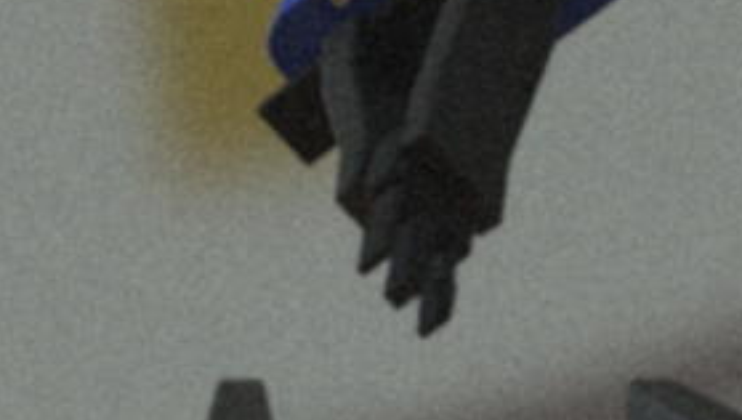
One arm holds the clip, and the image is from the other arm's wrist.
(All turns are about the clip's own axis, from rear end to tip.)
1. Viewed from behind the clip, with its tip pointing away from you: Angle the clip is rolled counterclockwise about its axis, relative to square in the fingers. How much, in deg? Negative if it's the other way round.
-3
